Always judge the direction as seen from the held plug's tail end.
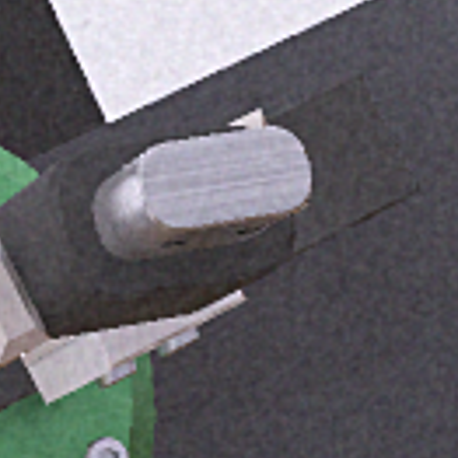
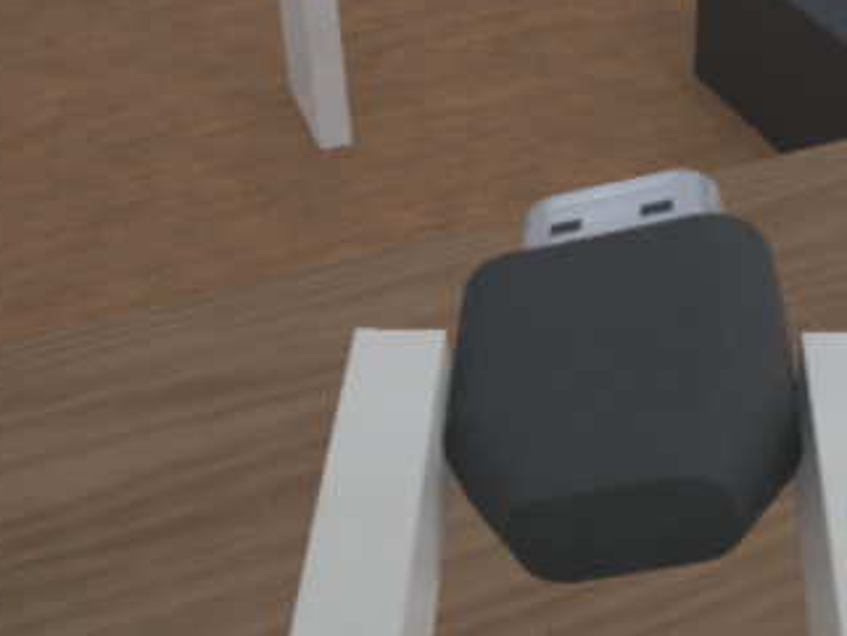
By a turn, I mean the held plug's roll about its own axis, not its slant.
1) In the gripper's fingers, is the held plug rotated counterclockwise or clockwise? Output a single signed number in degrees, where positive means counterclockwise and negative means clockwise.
16
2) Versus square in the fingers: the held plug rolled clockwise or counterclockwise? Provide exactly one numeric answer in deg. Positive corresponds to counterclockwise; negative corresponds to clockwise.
16
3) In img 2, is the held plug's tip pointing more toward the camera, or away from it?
Away
